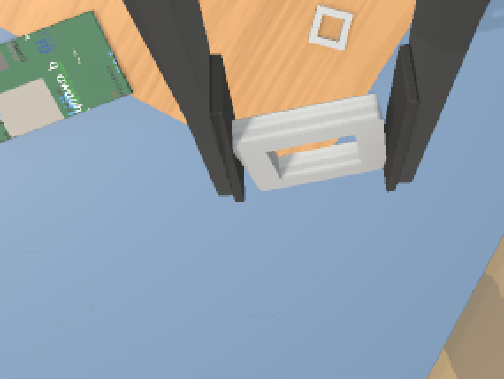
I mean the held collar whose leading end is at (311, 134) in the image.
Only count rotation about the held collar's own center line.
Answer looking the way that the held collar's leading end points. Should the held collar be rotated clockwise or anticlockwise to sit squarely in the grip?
Clockwise
